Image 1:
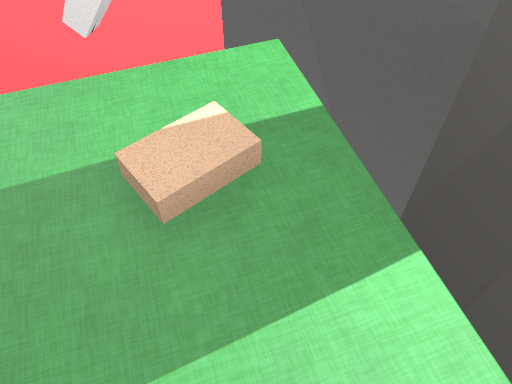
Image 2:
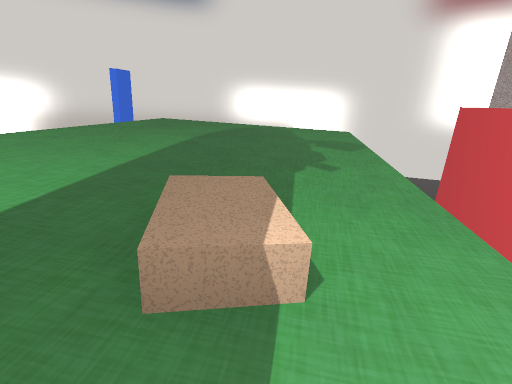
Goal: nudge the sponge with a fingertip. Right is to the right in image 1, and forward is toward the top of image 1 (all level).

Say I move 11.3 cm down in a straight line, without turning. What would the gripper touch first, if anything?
Nothing
